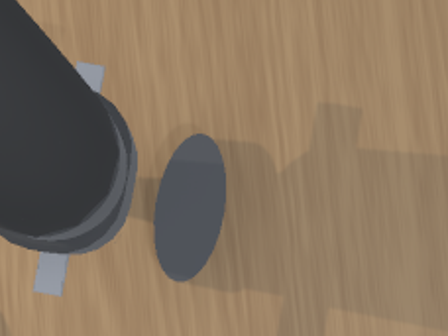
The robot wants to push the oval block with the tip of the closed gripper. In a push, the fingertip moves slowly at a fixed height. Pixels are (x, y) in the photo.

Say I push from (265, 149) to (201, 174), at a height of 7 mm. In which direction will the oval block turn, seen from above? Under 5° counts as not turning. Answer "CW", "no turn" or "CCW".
CCW
